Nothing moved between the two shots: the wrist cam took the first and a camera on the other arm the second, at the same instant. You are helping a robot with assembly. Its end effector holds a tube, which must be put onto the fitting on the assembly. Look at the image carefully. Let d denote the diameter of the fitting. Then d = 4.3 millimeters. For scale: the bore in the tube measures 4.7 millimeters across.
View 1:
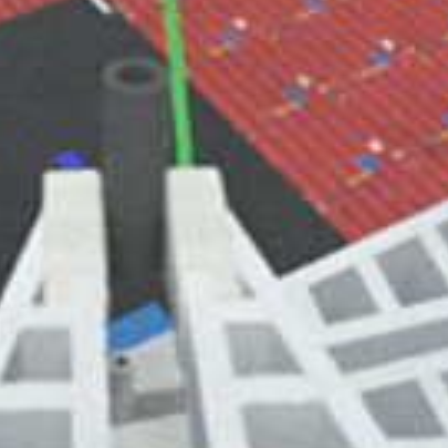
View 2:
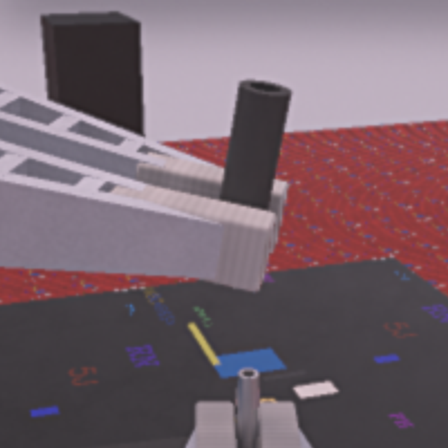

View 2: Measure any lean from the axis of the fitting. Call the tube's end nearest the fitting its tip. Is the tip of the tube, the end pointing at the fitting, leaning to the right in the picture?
No
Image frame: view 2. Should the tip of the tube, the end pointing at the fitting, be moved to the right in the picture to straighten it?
Yes
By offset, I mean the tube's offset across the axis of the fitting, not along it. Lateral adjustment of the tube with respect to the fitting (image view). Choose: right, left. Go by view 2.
Right
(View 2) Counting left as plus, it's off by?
2.8 mm
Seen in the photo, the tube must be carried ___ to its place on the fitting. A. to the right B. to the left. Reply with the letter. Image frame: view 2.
A
